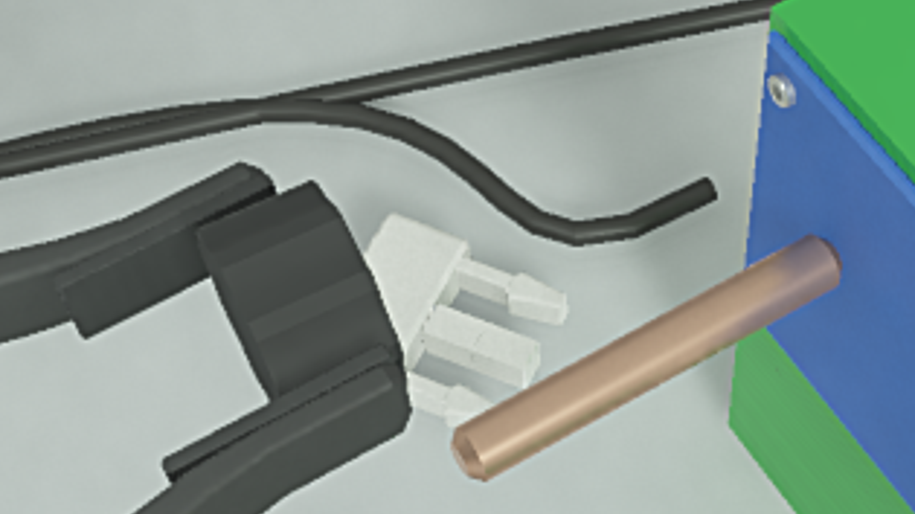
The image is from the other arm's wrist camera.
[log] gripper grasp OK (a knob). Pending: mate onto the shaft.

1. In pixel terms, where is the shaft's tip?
(459, 460)

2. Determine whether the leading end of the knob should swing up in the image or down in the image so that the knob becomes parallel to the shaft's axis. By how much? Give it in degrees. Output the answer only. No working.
up, 3 degrees

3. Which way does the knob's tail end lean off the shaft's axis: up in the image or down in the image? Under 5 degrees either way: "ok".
ok

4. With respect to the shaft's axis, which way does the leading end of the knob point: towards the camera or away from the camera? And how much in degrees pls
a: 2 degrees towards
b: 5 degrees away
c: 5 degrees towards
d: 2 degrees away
a

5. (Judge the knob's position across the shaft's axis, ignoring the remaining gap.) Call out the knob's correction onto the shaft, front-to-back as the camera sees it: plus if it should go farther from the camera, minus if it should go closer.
+13.4 mm

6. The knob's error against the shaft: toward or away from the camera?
Toward

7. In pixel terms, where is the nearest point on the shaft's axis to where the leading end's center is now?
(440, 471)

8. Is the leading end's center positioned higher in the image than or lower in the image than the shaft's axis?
higher

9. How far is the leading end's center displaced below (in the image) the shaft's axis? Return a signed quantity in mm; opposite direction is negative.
-25.9

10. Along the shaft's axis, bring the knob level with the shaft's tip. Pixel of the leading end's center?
(380, 273)

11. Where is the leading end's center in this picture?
(359, 284)

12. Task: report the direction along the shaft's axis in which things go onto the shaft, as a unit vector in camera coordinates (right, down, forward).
[0.85, -0.47, 0.25]

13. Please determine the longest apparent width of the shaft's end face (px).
37 px

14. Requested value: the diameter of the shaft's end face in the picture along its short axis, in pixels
7 px

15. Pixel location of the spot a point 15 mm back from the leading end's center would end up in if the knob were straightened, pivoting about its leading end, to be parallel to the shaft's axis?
(251, 339)
